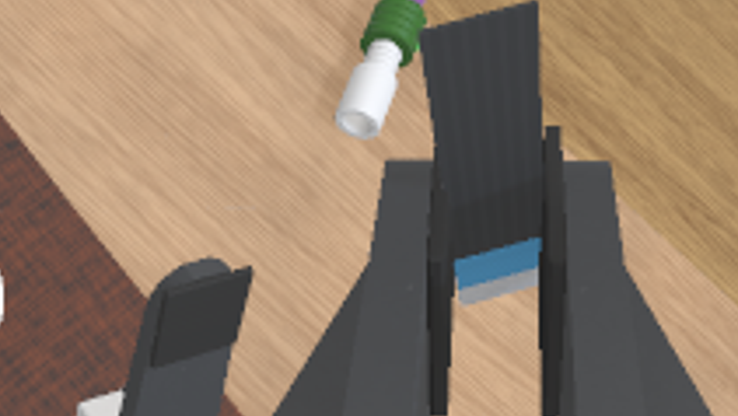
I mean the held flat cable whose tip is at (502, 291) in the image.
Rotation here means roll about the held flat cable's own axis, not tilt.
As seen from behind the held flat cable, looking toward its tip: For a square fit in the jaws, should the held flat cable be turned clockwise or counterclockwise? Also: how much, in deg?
17° clockwise
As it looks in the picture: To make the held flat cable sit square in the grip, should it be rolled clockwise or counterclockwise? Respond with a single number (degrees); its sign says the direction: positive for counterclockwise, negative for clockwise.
-17
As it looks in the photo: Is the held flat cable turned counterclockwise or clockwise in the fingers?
Counterclockwise
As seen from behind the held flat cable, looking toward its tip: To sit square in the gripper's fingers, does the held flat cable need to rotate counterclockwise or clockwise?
Clockwise
